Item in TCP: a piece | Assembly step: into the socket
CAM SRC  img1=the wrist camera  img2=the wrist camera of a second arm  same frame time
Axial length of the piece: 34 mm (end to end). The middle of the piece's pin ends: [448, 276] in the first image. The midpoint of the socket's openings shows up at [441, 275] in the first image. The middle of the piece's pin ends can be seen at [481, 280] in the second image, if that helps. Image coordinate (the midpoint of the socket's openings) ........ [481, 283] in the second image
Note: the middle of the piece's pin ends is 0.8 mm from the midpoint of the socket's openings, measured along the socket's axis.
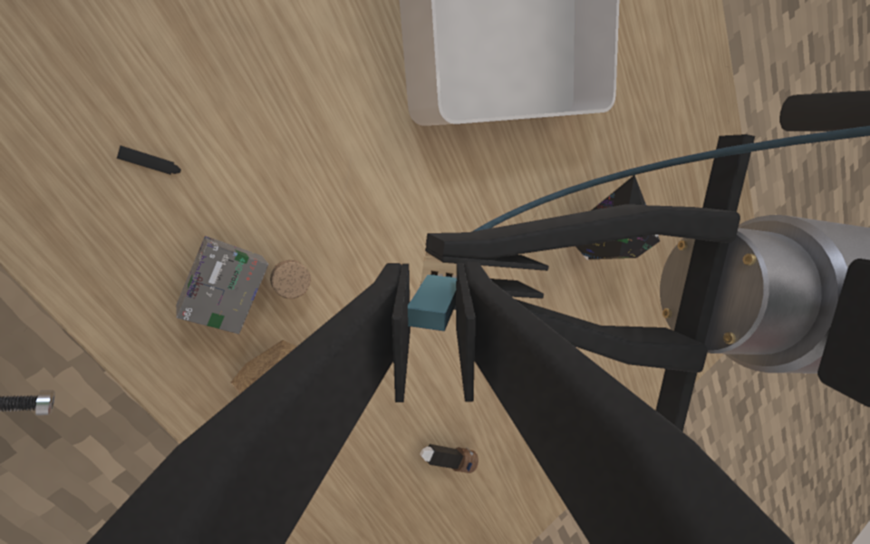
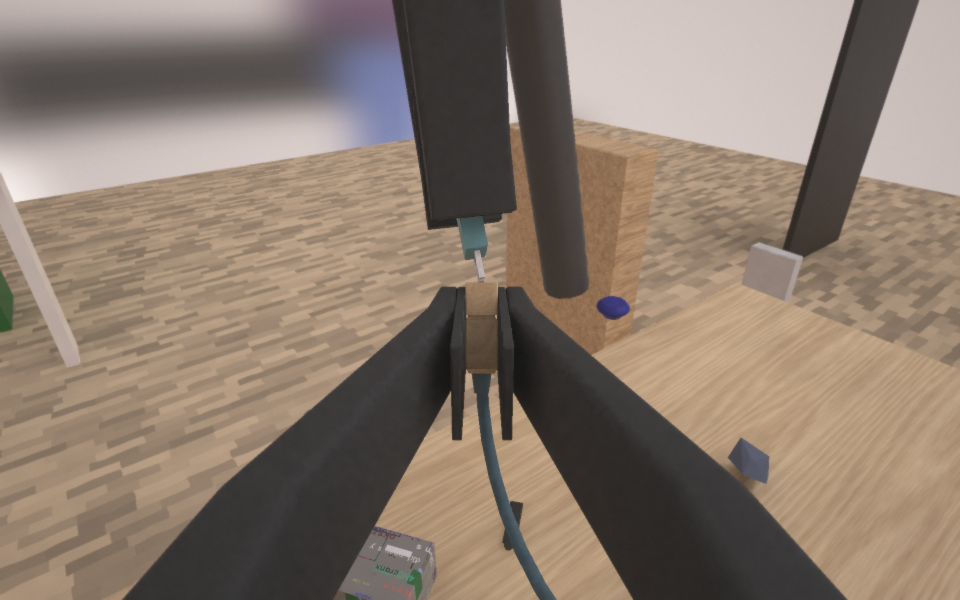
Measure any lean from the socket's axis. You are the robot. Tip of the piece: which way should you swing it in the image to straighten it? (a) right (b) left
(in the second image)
b
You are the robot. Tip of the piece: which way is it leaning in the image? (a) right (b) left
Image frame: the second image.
a
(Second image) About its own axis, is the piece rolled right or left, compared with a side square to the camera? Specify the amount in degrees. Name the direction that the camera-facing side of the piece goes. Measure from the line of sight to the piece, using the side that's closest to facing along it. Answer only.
Right, 5.5°
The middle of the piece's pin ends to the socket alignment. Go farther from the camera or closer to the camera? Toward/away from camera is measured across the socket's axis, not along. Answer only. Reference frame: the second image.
Farther
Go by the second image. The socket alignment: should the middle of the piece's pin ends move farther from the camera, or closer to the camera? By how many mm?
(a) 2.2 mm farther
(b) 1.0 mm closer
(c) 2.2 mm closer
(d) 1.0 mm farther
a
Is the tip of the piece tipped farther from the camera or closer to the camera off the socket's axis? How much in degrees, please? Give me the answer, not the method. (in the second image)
Closer, 9.9°
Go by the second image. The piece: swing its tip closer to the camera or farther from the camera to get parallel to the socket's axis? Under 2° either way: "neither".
Farther
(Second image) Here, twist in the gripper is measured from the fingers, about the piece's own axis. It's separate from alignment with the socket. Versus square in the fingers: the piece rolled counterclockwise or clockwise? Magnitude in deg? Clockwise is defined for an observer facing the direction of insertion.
Clockwise, 2.8°
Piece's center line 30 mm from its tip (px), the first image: [428, 313]
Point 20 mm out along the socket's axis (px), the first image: [441, 287]
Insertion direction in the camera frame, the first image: [0.02, -0.18, 0.98]
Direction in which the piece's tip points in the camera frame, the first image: [0.21, -0.34, 0.92]
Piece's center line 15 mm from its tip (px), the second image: [471, 227]
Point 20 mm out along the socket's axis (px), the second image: [481, 210]
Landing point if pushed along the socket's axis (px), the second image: [481, 283]
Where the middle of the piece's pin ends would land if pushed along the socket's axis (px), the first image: [448, 276]
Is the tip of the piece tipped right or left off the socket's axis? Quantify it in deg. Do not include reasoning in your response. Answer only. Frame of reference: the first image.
Right, 11.1°
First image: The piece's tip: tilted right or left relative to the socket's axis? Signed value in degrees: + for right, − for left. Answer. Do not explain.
11.1
